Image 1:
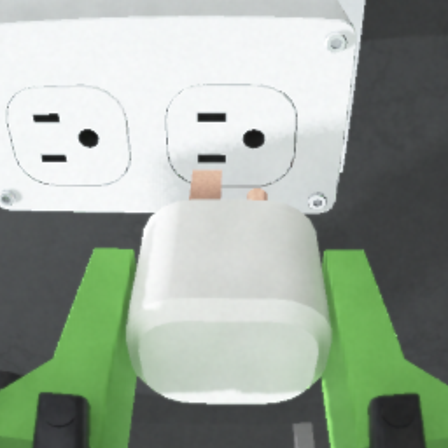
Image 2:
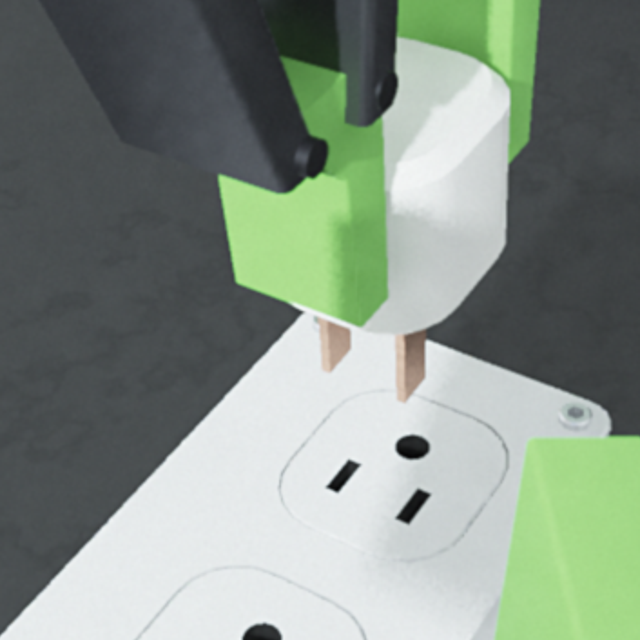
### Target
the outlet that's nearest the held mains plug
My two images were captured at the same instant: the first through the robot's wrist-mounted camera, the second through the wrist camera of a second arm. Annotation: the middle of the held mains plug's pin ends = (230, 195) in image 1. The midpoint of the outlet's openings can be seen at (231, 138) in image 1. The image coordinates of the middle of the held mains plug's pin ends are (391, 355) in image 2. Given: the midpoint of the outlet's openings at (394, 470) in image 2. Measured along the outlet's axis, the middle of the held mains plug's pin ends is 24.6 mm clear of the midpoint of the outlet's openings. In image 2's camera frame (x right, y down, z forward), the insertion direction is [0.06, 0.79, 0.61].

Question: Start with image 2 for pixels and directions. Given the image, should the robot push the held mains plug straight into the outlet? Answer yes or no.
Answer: Yes. It's lined up and straight, so slide it straight in.
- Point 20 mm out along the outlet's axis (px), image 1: (231, 183)
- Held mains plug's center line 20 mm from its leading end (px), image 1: (229, 256)
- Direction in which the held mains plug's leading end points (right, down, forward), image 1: [-0.02, -0.58, 0.82]
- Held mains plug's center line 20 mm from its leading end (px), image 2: (388, 251)
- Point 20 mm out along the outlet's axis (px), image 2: (392, 378)
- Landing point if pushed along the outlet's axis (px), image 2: (393, 470)
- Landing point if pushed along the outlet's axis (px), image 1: (231, 138)
